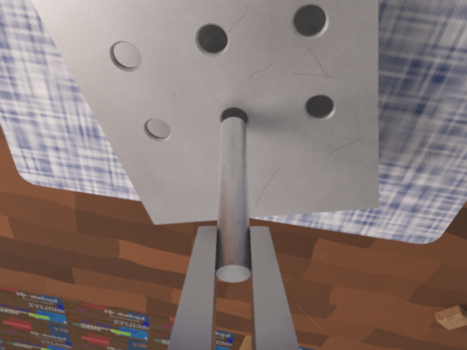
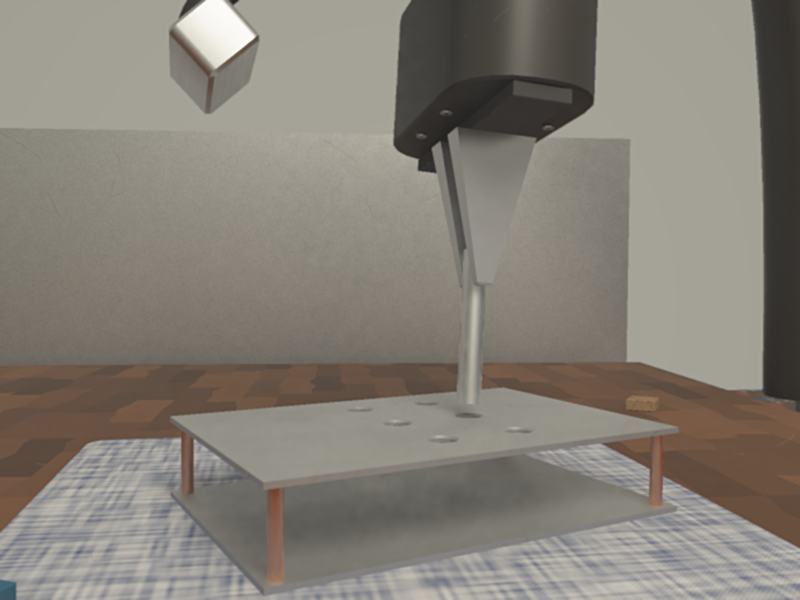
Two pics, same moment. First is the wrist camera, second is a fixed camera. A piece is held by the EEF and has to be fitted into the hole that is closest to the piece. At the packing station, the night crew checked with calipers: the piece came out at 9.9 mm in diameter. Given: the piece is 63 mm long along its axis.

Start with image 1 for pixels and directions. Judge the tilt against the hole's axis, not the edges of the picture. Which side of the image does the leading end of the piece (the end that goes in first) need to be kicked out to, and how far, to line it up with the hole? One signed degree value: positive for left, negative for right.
-7°

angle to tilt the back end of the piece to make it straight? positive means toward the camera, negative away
+4°

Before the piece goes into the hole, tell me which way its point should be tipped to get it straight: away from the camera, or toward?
Away
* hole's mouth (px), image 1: (234, 119)
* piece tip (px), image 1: (233, 127)
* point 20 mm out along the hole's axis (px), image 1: (228, 151)
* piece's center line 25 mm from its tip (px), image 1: (233, 174)
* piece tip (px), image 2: (468, 403)
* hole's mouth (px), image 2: (468, 415)
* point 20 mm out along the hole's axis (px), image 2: (468, 366)
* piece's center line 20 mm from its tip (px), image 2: (470, 354)
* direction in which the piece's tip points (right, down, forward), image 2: [-0.06, 0.99, -0.09]
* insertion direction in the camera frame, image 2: [0.00, 1.00, 0.04]
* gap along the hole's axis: 5 mm
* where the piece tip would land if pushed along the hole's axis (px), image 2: (468, 415)
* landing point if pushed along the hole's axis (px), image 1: (234, 119)
